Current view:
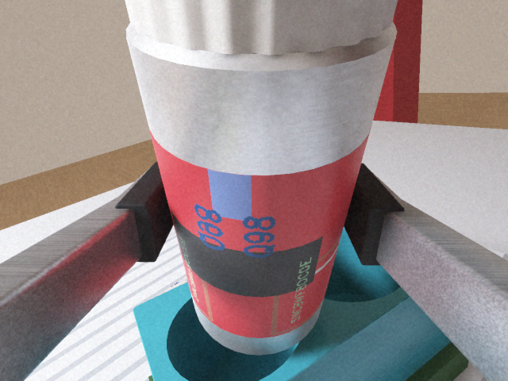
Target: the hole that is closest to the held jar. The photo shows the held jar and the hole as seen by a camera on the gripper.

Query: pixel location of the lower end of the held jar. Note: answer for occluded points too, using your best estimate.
(257, 290)
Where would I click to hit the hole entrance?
(234, 322)
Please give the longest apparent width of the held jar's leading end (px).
118 px
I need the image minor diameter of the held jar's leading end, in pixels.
107 px
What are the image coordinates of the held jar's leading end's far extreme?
(247, 244)
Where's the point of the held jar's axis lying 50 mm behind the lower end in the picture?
(258, 217)
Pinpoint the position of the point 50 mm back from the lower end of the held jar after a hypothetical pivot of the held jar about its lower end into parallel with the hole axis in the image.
(238, 195)
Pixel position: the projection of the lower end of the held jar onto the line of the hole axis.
(228, 298)
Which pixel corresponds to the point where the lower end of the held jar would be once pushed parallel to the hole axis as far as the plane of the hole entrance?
(262, 314)
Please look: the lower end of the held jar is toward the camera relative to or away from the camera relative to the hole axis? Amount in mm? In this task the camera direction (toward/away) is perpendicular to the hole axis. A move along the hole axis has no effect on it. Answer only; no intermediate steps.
away, 0.3 mm
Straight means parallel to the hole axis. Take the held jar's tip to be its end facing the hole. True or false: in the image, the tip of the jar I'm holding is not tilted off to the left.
False
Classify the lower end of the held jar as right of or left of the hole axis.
right
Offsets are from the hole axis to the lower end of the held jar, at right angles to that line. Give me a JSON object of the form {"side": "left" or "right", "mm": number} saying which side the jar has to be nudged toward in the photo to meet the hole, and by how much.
{"side": "left", "mm": 13.9}
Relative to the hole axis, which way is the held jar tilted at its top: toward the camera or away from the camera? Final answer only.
toward
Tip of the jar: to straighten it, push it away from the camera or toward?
Toward
